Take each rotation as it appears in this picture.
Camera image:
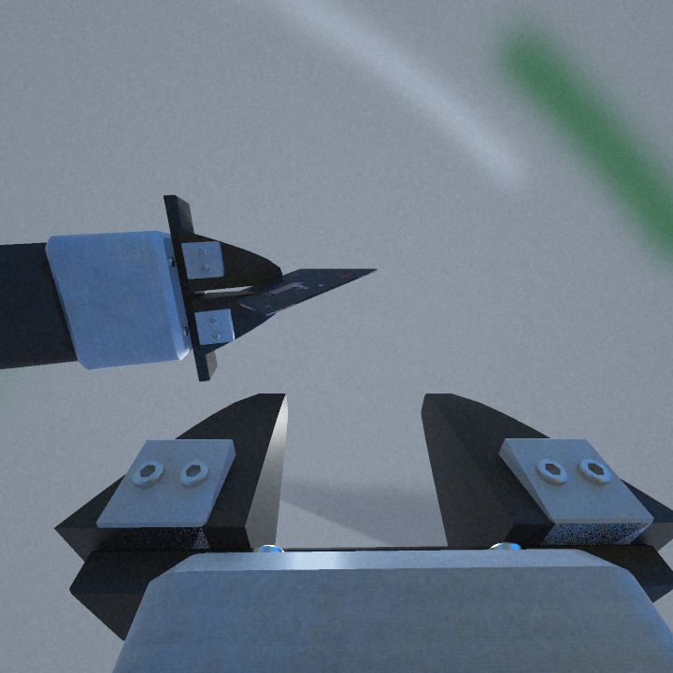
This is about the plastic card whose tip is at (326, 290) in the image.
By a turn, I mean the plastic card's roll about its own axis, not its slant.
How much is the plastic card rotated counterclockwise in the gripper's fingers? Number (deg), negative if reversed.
+14
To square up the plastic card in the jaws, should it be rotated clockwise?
yes
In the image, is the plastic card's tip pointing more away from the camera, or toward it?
toward
